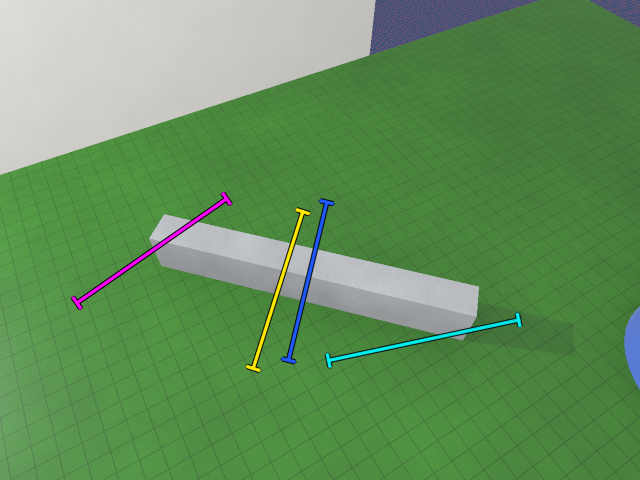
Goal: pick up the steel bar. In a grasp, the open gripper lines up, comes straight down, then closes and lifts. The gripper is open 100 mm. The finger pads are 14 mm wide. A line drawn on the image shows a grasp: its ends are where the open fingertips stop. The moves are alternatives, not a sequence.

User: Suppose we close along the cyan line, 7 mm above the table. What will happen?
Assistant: It slips out as the fingers close.

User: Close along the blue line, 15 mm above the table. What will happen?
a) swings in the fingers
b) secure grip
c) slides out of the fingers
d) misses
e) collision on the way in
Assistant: b

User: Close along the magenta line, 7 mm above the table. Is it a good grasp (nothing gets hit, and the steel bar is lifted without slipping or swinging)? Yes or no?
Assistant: No
